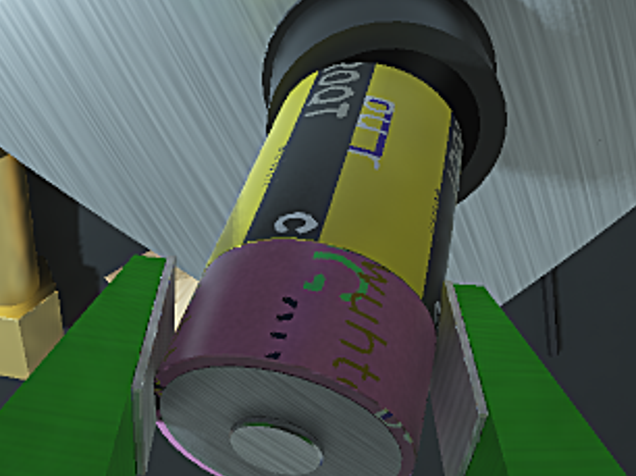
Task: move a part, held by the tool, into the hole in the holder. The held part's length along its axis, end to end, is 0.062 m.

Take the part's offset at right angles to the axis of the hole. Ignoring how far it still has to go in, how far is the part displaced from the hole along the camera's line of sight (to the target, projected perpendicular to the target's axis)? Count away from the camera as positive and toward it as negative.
-1 mm
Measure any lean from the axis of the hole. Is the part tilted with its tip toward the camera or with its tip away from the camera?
It's tilted 2° with its tip toward the camera.
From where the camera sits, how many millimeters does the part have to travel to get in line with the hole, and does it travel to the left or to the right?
4 mm, to the right
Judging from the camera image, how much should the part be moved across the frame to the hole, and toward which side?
4 mm toward the right
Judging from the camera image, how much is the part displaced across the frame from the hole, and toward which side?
4 mm toward the left
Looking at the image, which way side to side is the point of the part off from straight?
Right
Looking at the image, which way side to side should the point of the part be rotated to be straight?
Left
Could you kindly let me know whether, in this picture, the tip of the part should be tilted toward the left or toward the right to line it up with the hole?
The tip should be tilted toward the left.
